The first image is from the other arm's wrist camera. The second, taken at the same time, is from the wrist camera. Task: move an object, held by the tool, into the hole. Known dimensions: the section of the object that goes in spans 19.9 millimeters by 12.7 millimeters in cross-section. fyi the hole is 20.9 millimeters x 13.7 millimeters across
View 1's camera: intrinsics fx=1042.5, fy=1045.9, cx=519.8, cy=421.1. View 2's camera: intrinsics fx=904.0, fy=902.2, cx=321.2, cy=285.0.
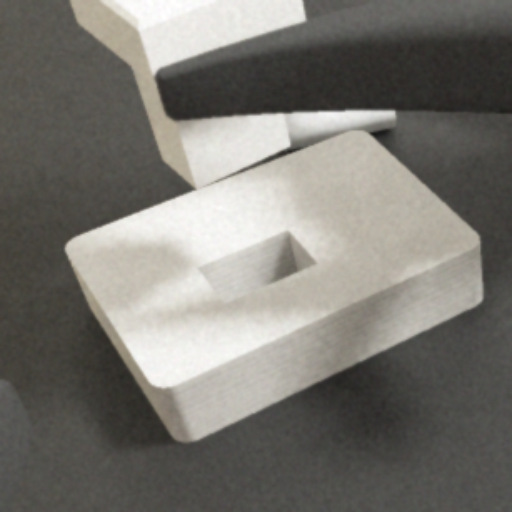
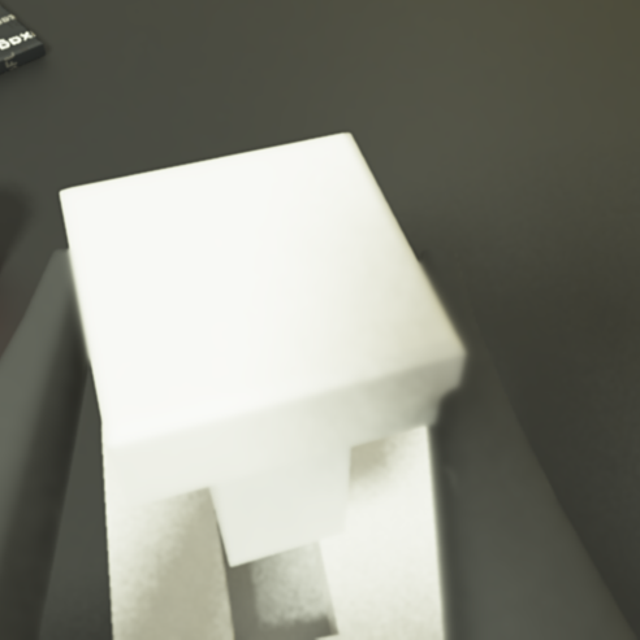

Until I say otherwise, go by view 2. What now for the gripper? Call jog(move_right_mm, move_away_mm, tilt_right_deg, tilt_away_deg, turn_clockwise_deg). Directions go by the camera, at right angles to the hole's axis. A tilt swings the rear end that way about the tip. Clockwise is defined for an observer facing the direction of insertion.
jog(0.1, -0.1, 0, 0, 6)
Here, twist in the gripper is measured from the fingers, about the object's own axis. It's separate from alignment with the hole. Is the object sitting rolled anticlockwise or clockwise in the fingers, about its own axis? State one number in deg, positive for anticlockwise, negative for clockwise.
18
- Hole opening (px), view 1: (257, 265)
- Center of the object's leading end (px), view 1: (226, 152)
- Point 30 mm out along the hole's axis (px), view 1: (223, 139)
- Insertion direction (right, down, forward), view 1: [0.02, 0.66, 0.75]
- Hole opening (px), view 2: (274, 568)
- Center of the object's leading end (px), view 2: (264, 470)
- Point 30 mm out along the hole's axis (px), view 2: (264, 458)
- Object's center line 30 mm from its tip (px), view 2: (250, 301)
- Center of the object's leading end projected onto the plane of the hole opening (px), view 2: (273, 568)
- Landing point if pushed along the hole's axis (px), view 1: (257, 266)
